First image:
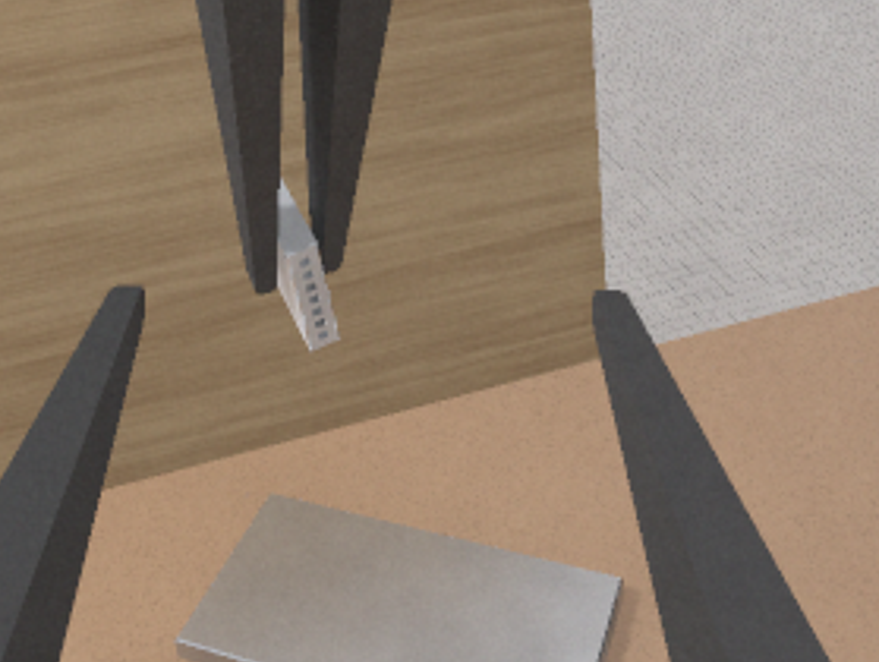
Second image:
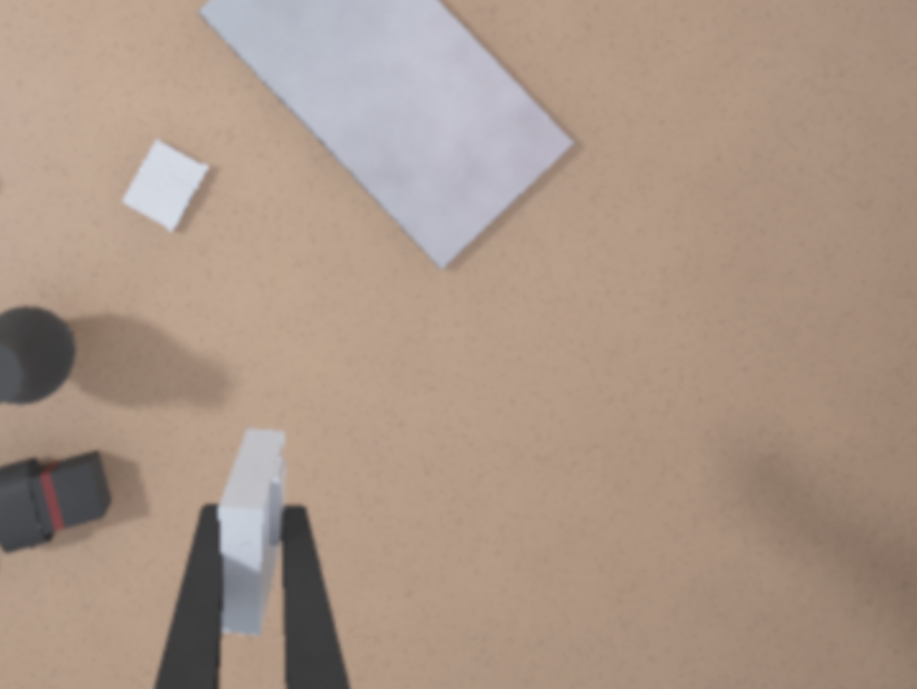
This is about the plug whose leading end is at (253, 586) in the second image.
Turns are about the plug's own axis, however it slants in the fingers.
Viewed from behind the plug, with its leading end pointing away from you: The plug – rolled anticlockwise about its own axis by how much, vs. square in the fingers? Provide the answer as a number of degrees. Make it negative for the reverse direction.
-8
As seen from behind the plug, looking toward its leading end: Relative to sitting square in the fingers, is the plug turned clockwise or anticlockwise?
clockwise
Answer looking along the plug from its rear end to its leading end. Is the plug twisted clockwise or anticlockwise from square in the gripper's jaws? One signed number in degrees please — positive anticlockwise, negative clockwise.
-8
